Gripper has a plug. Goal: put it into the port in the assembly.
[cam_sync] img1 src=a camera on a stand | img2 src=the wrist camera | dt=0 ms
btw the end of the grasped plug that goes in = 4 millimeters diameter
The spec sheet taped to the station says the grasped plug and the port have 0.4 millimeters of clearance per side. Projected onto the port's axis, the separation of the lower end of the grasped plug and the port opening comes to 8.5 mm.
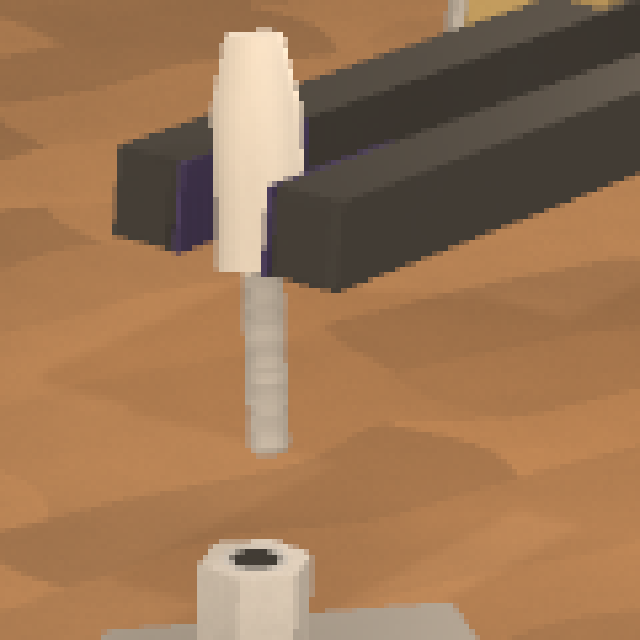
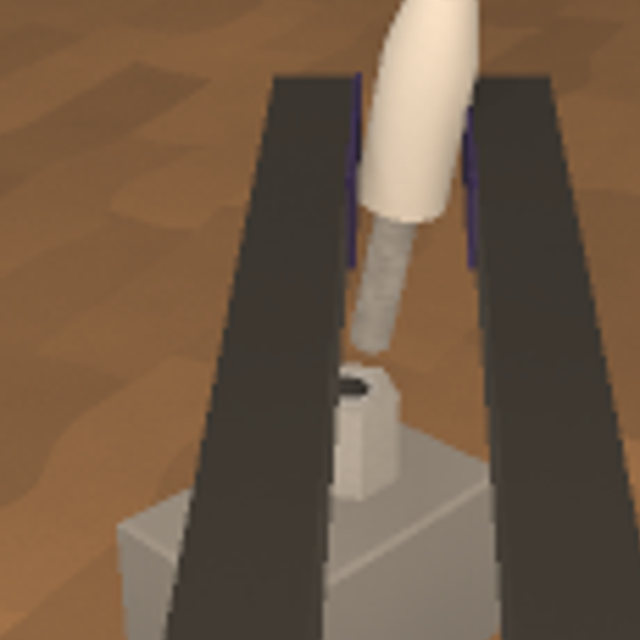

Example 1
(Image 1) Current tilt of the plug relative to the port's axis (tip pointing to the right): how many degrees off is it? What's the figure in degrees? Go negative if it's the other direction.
+4
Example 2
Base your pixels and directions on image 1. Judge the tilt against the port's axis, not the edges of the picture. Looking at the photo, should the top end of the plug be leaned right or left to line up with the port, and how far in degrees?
Right, 4°
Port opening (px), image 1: [255, 558]
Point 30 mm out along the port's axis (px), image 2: [347, 127]
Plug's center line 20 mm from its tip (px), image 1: [261, 246]
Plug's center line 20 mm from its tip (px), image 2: [404, 178]
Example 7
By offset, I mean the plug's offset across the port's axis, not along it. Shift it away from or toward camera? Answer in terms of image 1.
Toward
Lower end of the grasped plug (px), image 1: [269, 453]
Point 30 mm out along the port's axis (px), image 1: [263, 260]
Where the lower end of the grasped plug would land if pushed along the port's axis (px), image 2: [368, 415]
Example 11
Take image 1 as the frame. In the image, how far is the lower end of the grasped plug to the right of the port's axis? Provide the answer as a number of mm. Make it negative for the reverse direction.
+1.0
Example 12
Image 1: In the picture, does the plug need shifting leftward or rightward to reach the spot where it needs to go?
It needs shifting leftward.
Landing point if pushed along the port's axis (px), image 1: [266, 536]
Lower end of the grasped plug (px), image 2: [368, 344]
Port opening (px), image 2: [346, 387]
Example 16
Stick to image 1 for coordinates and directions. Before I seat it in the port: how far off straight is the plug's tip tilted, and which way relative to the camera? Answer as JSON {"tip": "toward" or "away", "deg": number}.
{"tip": "toward", "deg": 11}
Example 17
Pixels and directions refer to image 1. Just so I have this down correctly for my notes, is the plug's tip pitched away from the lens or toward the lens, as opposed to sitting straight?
Toward
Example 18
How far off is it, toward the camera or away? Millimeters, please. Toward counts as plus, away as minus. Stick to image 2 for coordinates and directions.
+5.5 mm
